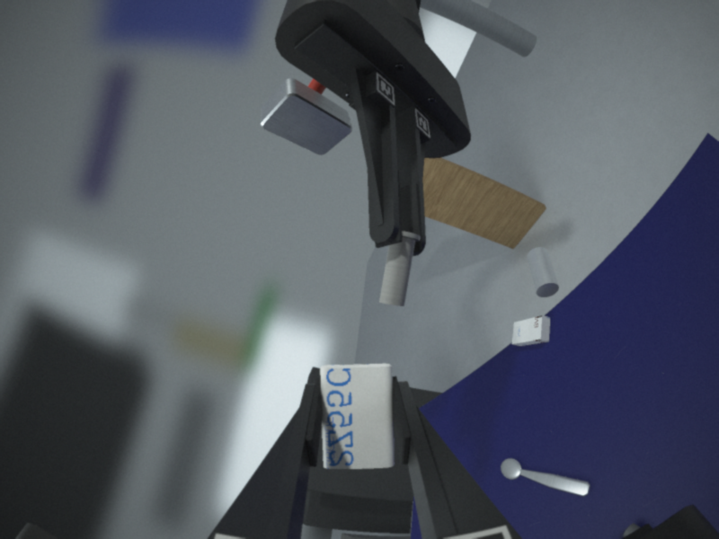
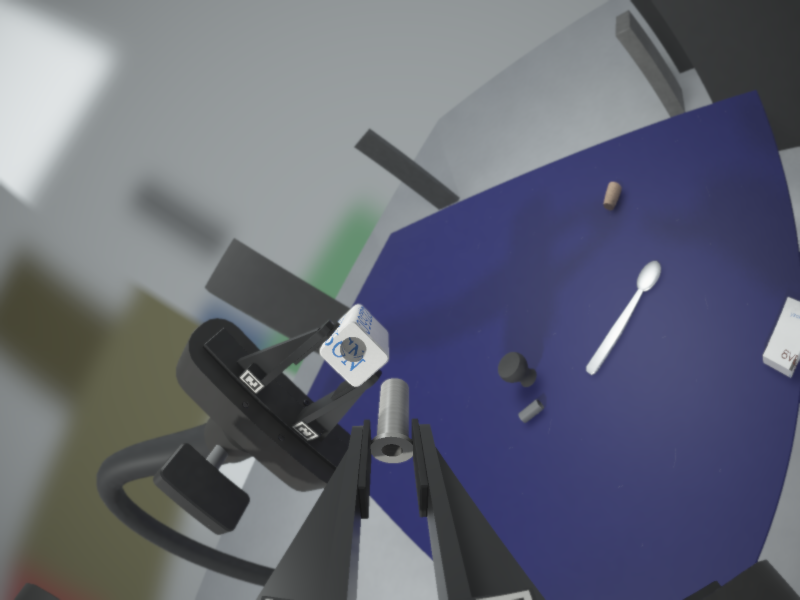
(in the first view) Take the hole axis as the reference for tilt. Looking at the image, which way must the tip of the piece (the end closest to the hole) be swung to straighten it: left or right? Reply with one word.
right
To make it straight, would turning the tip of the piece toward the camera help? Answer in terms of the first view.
Yes
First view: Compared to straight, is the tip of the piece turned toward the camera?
No
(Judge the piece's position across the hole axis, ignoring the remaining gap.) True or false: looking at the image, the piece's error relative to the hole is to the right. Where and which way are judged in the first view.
True
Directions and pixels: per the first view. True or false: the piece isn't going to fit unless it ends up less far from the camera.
True
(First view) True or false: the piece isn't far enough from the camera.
False
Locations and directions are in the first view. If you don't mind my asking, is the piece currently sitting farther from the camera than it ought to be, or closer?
farther
